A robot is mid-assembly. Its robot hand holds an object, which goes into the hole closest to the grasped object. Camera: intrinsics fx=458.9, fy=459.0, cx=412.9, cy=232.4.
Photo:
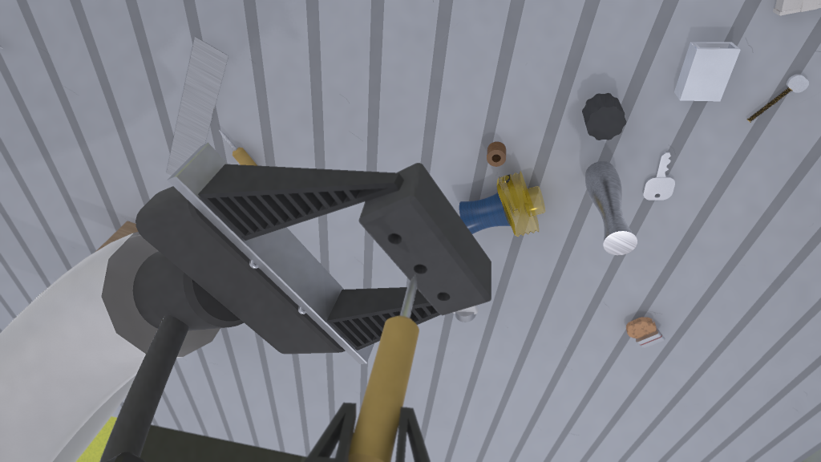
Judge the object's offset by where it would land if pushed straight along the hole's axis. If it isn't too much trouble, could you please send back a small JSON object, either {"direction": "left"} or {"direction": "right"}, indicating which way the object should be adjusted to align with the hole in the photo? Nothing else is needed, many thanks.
{"direction": "right"}
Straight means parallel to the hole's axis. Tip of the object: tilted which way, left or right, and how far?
3° to the right
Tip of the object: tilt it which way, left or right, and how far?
3° to the left
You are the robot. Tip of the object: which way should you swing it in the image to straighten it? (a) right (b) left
b
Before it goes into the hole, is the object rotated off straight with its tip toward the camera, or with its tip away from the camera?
It's rotated with its tip toward the camera.
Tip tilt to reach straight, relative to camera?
3° away from the camera.
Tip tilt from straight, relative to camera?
3° toward the camera.
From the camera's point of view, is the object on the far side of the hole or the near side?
The near side
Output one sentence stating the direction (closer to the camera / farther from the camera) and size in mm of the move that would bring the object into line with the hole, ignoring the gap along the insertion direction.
Move it 3.1 mm farther from the camera.
